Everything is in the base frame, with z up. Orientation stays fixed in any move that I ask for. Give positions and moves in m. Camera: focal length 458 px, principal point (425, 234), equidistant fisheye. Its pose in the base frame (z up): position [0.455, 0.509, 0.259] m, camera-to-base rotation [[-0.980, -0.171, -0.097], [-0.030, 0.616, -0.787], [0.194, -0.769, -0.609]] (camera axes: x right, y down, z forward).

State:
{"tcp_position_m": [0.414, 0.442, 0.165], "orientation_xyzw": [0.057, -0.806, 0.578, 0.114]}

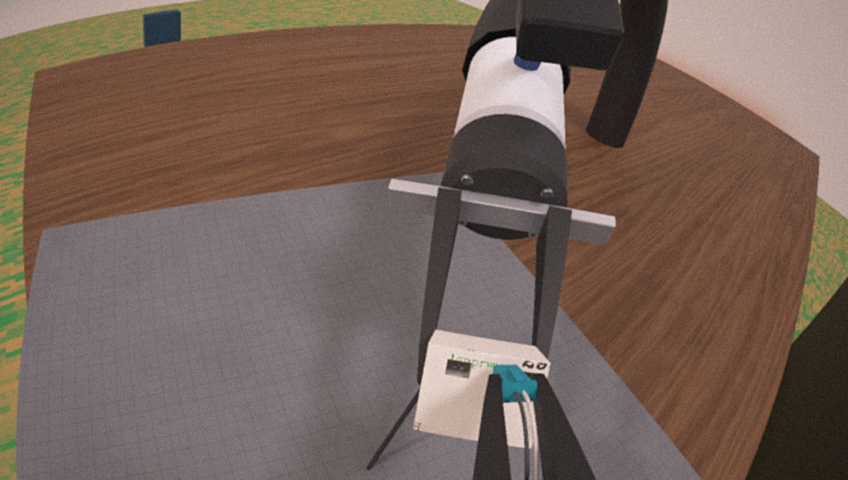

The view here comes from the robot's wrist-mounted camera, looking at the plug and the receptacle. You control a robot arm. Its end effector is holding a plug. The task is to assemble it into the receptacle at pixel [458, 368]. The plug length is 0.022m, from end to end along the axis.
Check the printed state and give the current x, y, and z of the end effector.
[0.414, 0.442, 0.165]
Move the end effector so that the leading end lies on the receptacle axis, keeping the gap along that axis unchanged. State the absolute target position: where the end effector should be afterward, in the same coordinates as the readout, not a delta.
[0.427, 0.441, 0.162]
